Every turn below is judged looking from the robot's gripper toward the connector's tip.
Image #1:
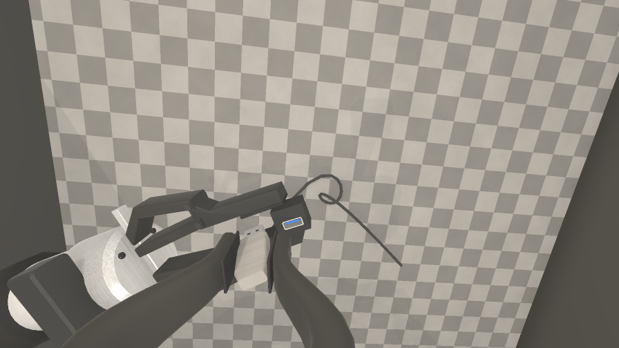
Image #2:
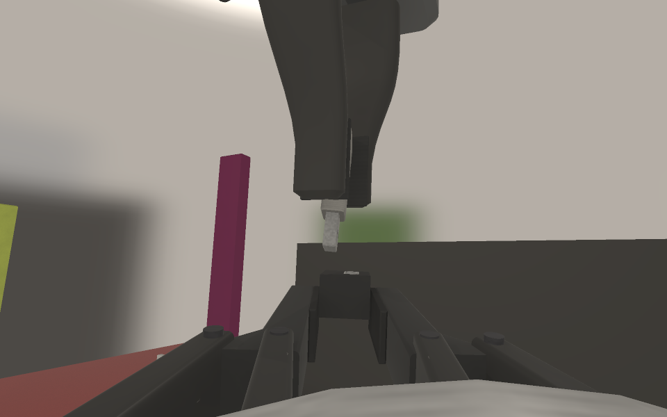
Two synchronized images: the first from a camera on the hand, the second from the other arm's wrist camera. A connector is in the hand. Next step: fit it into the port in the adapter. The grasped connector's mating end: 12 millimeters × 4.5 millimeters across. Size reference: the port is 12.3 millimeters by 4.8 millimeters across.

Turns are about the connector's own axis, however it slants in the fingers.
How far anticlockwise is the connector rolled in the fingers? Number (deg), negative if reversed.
+19
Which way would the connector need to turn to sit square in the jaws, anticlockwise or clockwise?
clockwise
